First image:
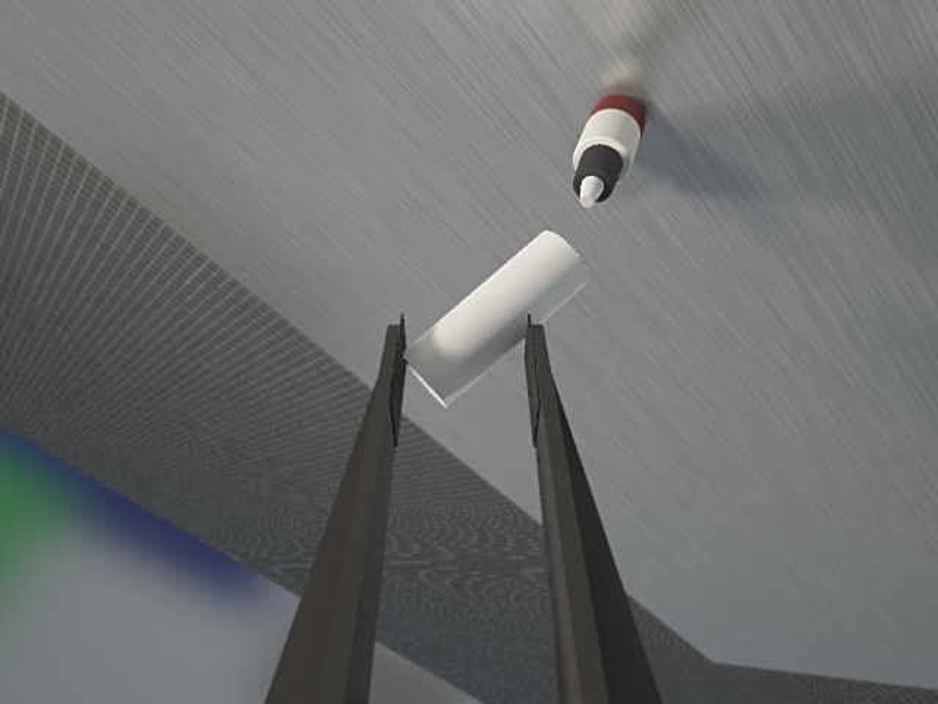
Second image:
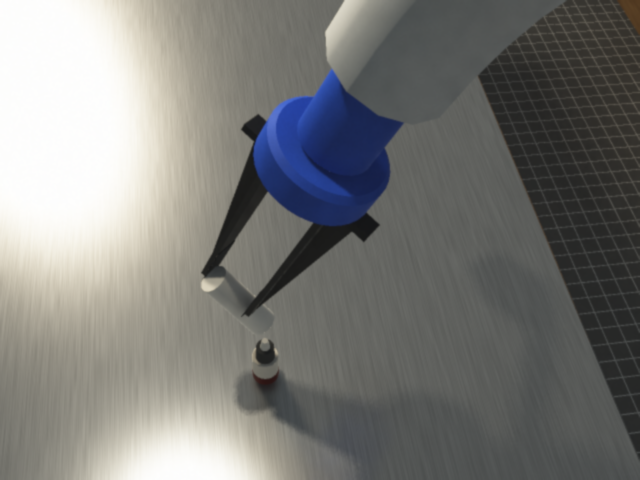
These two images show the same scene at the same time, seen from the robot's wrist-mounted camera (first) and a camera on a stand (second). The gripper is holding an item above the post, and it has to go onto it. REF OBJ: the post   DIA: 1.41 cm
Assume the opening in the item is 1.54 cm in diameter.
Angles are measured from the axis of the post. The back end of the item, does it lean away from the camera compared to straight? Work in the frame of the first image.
Yes

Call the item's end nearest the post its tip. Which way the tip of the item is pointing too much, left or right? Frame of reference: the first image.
It points too much to the right.

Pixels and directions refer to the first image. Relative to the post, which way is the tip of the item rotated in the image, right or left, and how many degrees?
Right, 26.7 degrees

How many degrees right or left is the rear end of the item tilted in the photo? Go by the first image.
26.7° left.

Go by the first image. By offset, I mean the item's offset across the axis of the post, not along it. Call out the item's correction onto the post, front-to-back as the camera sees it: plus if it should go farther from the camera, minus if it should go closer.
-1.4 mm

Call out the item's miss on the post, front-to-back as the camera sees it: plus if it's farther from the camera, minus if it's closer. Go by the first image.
+1.4 mm
